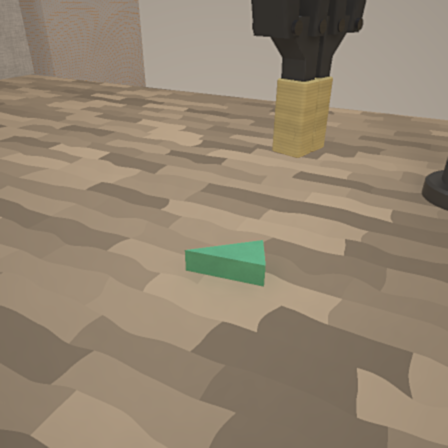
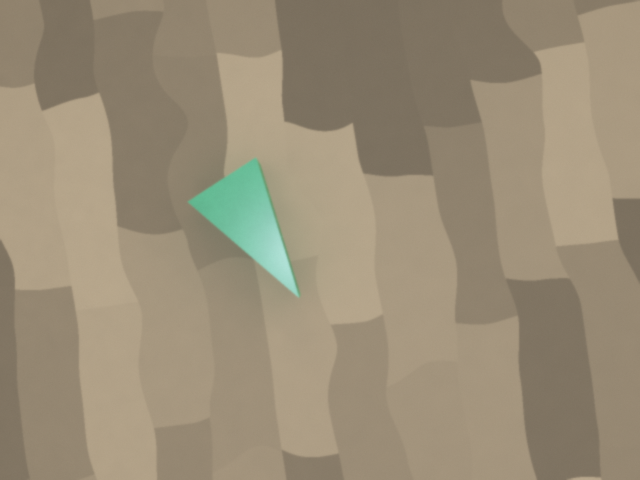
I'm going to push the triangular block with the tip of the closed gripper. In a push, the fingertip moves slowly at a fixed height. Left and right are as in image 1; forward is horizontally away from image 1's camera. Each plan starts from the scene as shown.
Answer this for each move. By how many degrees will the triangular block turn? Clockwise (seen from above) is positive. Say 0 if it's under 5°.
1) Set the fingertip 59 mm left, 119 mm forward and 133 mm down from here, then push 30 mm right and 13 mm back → -30
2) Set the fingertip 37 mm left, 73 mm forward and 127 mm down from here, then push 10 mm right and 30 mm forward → 32
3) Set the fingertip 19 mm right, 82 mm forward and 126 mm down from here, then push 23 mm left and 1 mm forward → 21
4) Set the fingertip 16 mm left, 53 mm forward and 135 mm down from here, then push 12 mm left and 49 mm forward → 23
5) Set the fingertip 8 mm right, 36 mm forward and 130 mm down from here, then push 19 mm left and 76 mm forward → -62
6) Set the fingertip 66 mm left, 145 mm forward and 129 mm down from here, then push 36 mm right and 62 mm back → -61
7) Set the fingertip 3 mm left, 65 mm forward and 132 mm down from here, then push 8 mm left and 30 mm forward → -34
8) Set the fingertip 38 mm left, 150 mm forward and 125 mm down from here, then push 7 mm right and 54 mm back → -38
